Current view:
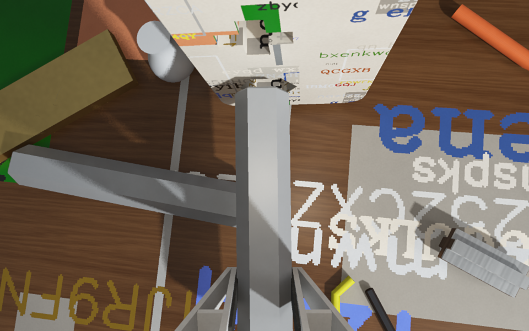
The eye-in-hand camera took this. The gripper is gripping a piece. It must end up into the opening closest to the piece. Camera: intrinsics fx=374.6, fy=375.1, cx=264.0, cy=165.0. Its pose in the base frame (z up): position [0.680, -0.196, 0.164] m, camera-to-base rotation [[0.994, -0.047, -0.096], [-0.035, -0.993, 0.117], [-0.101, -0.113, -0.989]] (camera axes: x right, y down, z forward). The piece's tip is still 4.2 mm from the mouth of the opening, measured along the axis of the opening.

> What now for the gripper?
Swing the piece's tail end 4° towards the camera, pivoting on its tip. Roll it 6° counterclockwise, as seen from its tail end. Move the piece 0.0021 m right and 0.0083 m away from the camera. Then slide it straight in.

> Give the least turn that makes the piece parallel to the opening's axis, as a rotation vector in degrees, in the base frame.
[-4, 0, 0]

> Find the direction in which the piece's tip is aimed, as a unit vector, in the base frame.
[0.03, 1.00, 0.08]

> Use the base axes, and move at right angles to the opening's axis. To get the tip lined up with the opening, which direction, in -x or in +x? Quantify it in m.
+x, 0.0013 m

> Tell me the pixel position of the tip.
(261, 91)

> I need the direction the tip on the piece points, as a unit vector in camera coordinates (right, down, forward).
[-0.01, -1.00, 0.04]

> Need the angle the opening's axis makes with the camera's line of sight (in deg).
72°

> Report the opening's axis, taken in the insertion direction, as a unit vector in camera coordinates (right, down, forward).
[0.00, -0.99, 0.11]

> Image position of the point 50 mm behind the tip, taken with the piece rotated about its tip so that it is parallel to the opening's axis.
(262, 241)

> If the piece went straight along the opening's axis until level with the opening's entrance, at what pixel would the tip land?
(261, 79)
